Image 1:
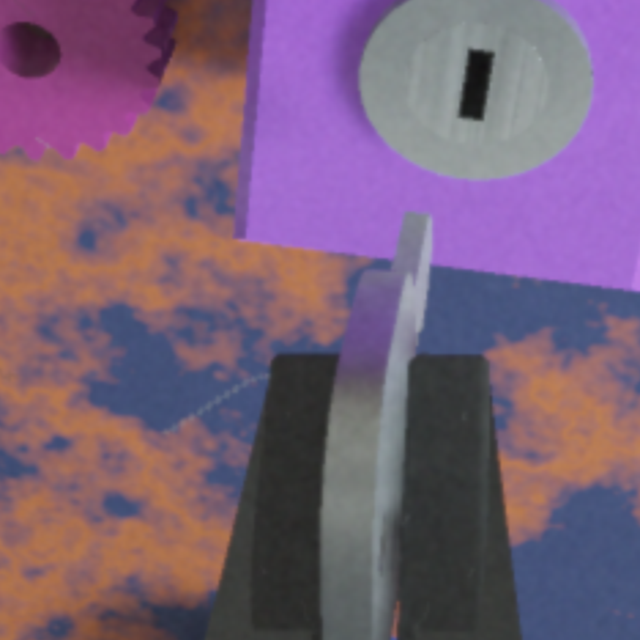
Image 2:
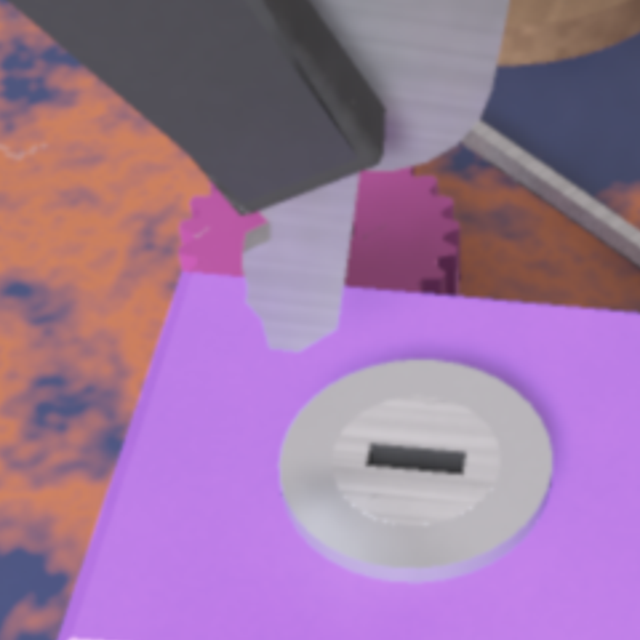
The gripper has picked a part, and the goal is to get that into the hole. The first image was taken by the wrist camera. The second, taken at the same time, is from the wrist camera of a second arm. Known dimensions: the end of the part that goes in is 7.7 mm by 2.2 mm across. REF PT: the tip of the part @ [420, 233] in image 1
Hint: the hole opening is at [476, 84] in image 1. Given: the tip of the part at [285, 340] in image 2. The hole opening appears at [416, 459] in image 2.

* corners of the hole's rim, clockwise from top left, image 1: [468, 47], [495, 51], [483, 121], [457, 117]
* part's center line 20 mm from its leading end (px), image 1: [392, 369]
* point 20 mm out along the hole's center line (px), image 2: [405, 281]
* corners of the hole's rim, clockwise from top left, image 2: [370, 442], [467, 452], [463, 475], [365, 466]
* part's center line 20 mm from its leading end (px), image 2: [307, 137]
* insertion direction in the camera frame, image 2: [-0.04, 0.62, 0.78]
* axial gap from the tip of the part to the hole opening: 9 mm
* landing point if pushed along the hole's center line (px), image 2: [295, 416]
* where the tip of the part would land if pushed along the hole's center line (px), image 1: [426, 170]

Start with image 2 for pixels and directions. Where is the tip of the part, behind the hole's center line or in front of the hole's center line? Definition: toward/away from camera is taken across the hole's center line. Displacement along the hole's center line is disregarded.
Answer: behind

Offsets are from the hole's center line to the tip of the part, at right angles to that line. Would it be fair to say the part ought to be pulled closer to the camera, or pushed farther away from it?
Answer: pulled

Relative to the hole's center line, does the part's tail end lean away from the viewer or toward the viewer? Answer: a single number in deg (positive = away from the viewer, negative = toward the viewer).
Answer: 1

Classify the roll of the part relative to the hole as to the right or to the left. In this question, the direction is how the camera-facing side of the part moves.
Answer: right

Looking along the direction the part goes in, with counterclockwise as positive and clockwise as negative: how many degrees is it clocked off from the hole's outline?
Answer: 7°

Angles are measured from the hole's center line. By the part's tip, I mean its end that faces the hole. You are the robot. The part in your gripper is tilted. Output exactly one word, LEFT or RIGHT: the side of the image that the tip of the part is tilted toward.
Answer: LEFT

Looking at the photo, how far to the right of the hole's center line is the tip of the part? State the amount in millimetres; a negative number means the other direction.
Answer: -9

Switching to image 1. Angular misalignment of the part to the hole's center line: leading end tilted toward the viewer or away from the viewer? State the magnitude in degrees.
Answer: 10° away

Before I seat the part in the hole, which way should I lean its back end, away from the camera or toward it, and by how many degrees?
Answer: Away from the camera, by 10 degrees.
